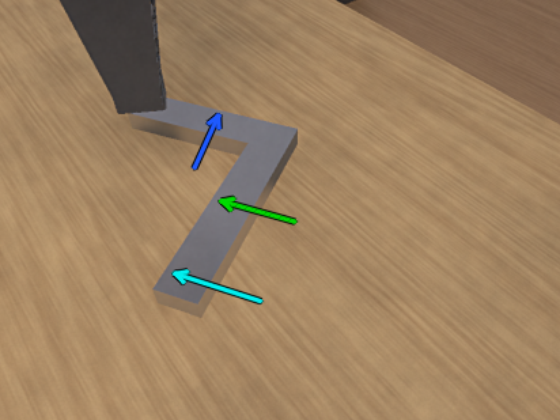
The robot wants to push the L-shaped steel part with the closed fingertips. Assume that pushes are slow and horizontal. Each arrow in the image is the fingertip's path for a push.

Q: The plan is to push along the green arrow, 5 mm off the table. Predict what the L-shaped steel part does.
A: It slides, and turns clockwise by about 15° (seen from above).
